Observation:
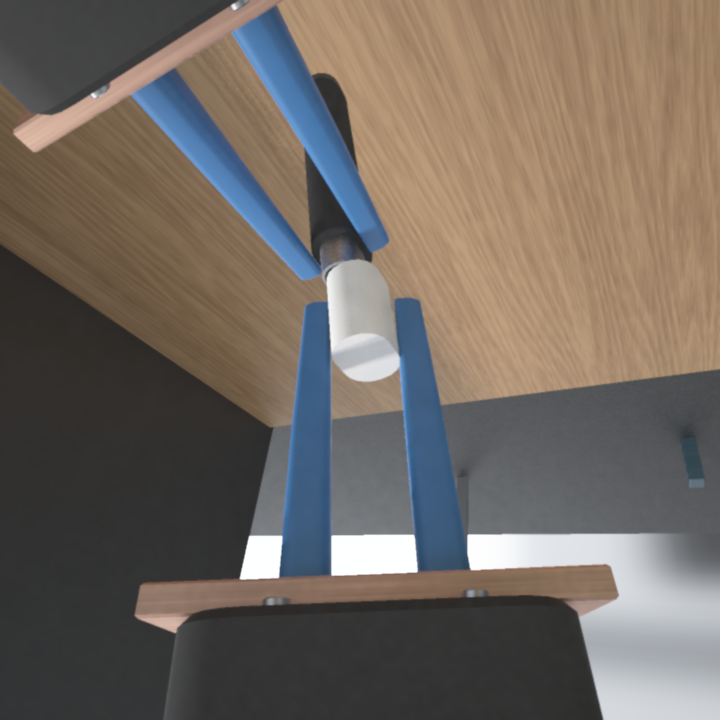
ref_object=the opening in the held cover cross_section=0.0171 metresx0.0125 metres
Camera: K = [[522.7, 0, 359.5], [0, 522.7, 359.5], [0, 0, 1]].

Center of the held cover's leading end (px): (357, 285)
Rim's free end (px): (345, 280)
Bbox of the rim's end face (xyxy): [322, 261, 368, 298]
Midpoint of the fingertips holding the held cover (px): (362, 303)
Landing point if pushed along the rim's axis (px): (354, 263)
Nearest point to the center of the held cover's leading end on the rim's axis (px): (348, 302)
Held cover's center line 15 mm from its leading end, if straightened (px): (363, 325)
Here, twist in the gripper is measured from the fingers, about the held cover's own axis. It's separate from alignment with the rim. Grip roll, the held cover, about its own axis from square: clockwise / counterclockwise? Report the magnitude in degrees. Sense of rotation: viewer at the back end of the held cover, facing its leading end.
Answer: 24° counterclockwise
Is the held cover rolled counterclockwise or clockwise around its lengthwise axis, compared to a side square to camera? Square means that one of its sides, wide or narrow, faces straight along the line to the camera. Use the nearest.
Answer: Counterclockwise
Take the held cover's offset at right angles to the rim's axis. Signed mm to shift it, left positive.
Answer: 3.5 mm
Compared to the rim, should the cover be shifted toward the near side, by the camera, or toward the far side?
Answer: Toward the far side, 6.9 mm.
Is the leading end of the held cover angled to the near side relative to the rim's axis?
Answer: No
